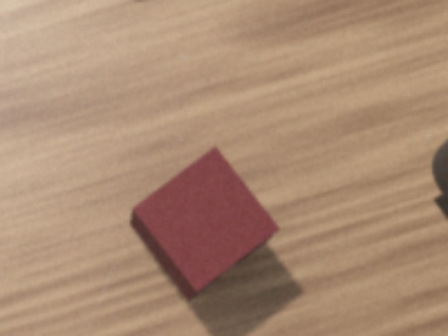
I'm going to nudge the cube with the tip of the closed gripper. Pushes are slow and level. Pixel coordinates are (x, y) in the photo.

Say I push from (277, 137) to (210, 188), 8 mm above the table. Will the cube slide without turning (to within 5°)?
No
